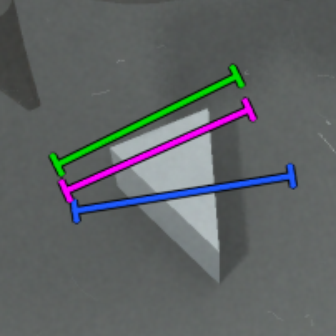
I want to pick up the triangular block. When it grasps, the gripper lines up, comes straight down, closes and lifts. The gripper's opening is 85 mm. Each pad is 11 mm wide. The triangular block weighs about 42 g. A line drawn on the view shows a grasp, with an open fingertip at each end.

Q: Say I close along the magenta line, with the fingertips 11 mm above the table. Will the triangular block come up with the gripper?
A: Yes
